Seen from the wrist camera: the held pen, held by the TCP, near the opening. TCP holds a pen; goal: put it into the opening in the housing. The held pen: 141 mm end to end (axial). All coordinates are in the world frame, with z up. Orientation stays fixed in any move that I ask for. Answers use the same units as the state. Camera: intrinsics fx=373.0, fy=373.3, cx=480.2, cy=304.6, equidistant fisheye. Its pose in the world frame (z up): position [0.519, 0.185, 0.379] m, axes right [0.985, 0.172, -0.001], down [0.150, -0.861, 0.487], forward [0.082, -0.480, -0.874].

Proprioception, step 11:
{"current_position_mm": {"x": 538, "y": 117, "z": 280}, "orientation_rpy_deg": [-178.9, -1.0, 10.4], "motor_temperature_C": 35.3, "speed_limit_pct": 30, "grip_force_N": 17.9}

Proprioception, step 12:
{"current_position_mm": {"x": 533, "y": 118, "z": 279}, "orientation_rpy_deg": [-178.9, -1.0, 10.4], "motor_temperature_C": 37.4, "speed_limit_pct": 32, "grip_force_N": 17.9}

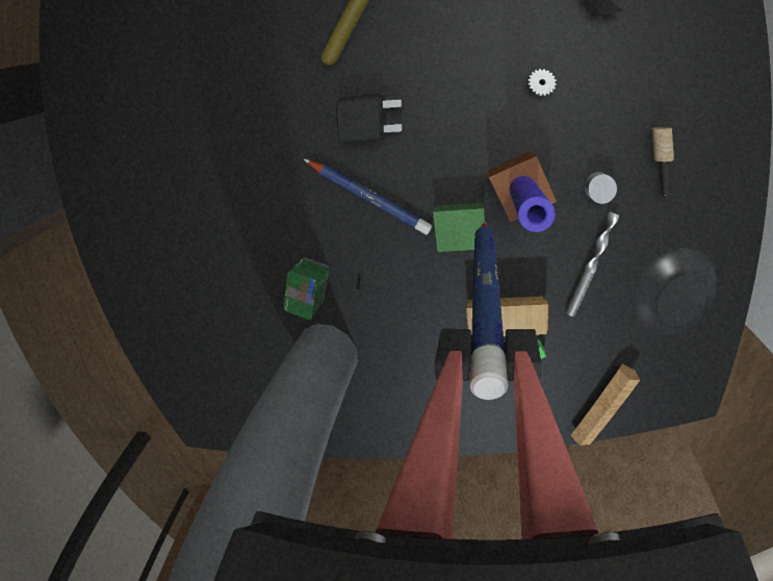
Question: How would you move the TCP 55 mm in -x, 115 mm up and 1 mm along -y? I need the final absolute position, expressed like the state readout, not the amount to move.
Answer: {"x": 478, "y": 117, "z": 394}
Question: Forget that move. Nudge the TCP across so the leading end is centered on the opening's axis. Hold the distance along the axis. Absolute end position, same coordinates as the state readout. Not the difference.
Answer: {"x": 564, "y": 128, "z": 279}
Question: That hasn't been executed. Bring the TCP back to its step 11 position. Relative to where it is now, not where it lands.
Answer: {"x": 5, "y": -1, "z": 1}
